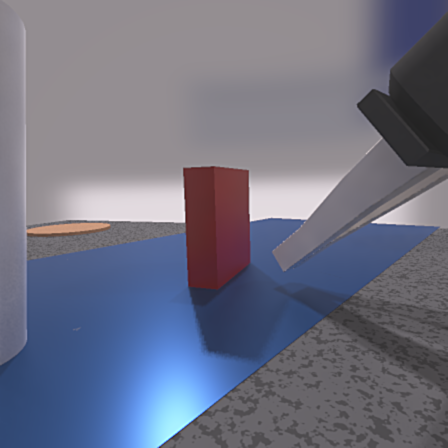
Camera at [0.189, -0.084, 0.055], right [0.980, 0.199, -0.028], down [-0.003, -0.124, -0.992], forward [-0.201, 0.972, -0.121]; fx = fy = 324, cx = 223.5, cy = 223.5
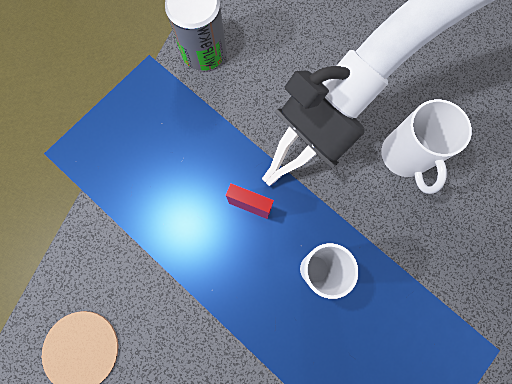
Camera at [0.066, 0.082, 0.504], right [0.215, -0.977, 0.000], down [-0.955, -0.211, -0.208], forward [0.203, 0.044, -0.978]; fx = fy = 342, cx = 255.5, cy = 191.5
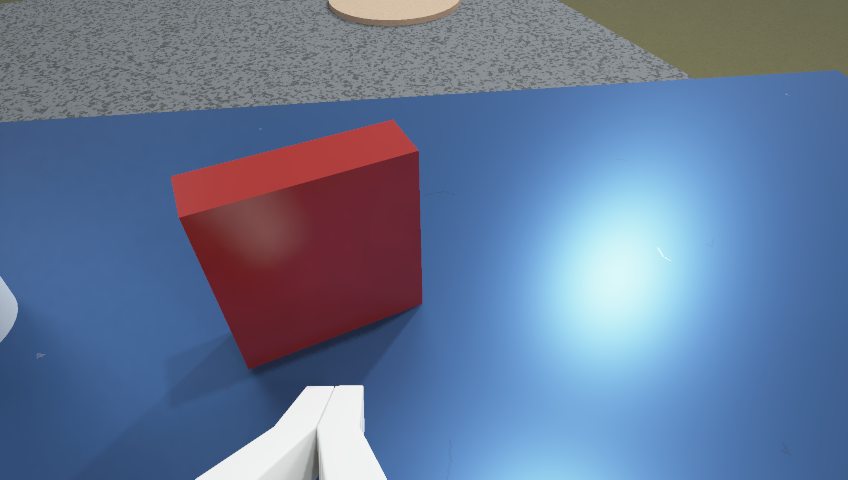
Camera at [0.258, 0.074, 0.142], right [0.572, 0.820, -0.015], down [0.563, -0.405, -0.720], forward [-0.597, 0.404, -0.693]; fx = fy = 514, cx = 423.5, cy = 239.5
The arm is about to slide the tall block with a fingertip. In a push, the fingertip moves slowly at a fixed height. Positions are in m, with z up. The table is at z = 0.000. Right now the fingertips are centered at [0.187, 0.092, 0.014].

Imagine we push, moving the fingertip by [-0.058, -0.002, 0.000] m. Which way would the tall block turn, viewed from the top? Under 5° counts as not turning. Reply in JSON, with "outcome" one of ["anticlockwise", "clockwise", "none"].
{"outcome": "clockwise"}
